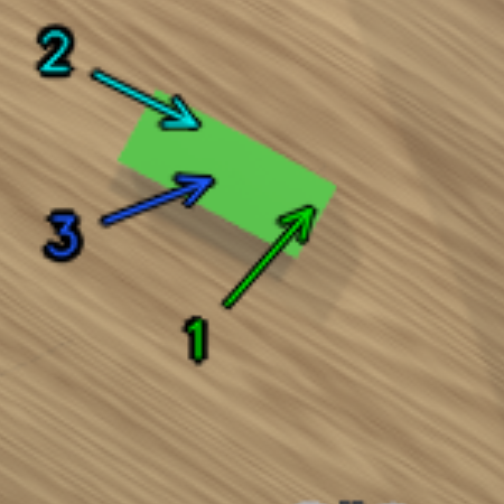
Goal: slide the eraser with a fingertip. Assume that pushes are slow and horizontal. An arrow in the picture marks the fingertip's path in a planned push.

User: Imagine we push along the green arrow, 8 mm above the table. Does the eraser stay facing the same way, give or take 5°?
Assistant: No
